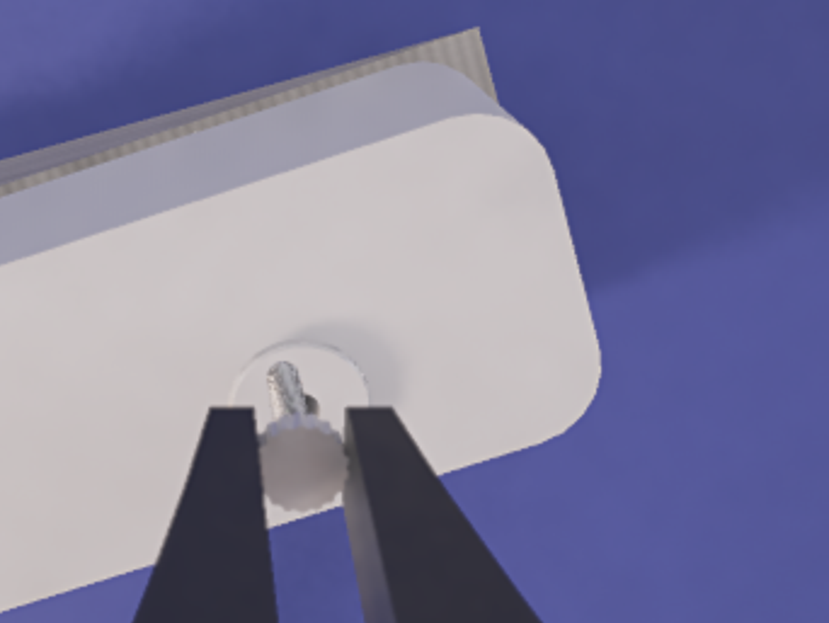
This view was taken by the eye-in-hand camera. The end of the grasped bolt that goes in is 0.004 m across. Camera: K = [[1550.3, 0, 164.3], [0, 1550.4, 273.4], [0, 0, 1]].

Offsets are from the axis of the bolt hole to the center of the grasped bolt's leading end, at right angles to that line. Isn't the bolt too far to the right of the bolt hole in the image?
No
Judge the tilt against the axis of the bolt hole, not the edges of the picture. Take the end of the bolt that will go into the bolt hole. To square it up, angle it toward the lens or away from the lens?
Toward the lens
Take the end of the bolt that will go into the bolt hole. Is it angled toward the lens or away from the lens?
Away from the lens
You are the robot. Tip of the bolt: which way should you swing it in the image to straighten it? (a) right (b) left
b
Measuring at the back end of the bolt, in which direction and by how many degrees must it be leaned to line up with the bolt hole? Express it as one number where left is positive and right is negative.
-2°
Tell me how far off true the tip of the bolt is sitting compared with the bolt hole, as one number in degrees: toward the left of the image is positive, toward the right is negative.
-2°
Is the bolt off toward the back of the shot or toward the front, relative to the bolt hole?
Toward the front
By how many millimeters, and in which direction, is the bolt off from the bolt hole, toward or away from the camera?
10.1 mm toward the camera
